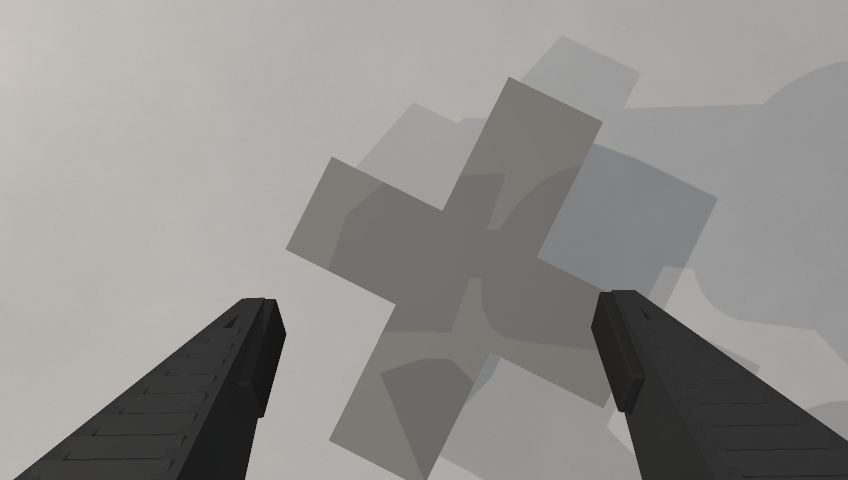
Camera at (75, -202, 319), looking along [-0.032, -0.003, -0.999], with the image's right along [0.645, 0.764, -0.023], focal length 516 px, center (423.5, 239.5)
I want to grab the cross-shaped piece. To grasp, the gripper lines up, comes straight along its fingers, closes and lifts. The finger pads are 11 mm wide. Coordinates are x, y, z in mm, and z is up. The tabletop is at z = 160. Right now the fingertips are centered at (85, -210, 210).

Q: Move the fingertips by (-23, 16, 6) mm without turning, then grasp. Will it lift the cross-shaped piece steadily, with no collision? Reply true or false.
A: false

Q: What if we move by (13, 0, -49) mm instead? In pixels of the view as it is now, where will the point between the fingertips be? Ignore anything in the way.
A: (465, 327)

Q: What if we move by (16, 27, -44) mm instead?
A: (541, 279)

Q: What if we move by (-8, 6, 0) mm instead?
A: (434, 265)

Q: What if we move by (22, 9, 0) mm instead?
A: (537, 364)

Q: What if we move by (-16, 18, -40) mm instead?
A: (448, 215)

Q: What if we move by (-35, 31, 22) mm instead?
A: (443, 53)
